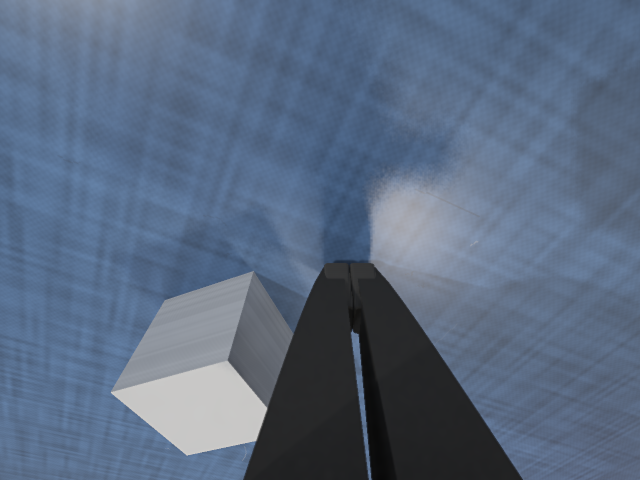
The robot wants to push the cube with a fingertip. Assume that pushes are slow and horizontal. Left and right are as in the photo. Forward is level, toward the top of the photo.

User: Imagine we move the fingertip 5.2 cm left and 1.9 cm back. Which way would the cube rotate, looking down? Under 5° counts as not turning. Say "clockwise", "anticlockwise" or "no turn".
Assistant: anticlockwise

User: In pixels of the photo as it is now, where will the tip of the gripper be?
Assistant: (223, 309)

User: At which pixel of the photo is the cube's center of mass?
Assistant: (221, 360)

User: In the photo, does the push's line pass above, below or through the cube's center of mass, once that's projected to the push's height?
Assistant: Above it
